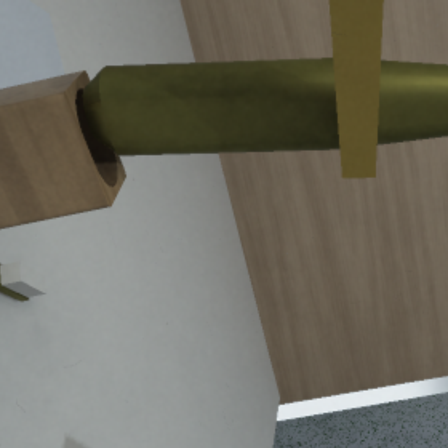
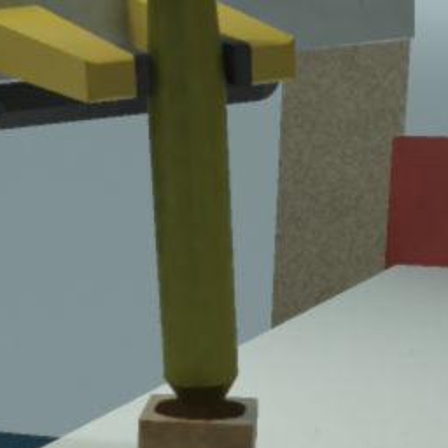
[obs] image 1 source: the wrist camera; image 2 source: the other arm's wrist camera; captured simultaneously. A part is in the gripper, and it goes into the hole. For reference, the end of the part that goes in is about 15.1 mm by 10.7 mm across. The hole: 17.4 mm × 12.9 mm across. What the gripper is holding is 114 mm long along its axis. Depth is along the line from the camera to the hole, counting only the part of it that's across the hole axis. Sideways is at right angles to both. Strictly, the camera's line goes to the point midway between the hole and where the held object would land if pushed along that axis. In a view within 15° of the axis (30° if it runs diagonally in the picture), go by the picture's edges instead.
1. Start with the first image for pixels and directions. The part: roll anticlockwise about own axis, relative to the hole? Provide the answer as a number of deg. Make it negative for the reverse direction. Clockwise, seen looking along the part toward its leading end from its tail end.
6

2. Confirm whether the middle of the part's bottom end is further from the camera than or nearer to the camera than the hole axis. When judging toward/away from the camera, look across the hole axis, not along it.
nearer

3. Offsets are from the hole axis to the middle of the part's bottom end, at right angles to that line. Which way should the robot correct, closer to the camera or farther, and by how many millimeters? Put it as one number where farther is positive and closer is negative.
+1.2 mm

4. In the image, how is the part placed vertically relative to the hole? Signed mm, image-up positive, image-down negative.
+4.3 mm

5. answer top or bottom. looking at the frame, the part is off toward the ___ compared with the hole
top

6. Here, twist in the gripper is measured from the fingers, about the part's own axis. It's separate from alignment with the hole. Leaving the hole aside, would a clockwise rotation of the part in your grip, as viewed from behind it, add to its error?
Yes

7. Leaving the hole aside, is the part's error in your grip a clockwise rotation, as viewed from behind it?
Yes

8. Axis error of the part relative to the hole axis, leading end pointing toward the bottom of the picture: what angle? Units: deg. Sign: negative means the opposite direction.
-9

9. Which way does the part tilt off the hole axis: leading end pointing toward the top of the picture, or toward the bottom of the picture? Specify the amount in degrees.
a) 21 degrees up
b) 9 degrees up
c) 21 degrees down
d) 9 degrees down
b
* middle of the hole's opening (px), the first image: [97, 138]
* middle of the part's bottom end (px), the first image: [92, 113]
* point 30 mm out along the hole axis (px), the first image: [258, 104]
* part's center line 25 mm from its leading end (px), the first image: [232, 108]
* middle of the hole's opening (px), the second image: [200, 408]
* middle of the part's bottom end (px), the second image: [202, 396]
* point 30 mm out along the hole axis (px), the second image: [208, 196]
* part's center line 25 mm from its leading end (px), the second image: [193, 228]
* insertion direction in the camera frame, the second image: [-0.02, 0.97, 0.23]
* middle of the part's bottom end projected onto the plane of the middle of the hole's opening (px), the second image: [201, 402]
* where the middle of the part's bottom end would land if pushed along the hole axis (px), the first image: [87, 114]

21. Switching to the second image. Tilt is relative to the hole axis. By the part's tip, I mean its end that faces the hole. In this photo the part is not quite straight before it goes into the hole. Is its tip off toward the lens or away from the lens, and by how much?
Away from the lens, 8°

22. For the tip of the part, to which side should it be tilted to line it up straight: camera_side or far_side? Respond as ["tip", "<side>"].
["tip", "camera_side"]
